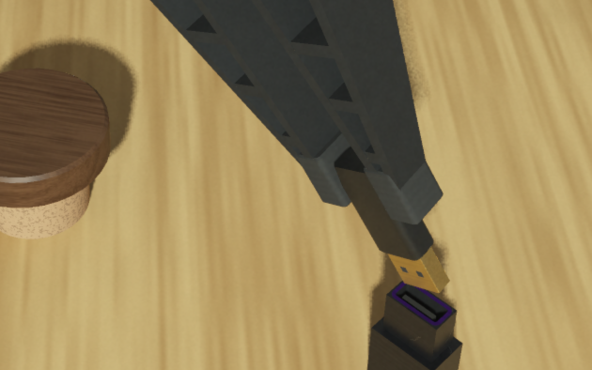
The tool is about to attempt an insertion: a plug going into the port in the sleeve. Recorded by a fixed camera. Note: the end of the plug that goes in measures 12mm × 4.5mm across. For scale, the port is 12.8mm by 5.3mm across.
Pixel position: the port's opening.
(421, 302)
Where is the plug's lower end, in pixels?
(427, 282)
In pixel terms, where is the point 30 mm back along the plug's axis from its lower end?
(375, 190)
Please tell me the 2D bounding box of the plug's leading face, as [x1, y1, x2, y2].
[404, 270, 450, 294]
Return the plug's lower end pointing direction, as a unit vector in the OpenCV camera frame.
[0.44, 0.77, 0.46]
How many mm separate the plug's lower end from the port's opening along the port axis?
9.0 mm
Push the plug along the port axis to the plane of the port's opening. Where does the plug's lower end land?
(423, 306)
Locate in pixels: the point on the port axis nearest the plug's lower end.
(424, 278)
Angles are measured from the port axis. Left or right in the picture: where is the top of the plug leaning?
Left
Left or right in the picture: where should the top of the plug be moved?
Right
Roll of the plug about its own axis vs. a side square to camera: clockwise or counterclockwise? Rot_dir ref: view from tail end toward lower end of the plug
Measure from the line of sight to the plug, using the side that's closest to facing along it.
counterclockwise
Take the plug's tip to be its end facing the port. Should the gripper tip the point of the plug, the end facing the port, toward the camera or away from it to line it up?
Away from it
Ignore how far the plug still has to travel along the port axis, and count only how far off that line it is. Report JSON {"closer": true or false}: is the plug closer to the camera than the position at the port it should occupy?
{"closer": true}
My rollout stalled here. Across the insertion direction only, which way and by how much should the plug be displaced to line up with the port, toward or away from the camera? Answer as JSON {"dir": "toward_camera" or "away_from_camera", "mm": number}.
{"dir": "away_from_camera", "mm": 1.0}
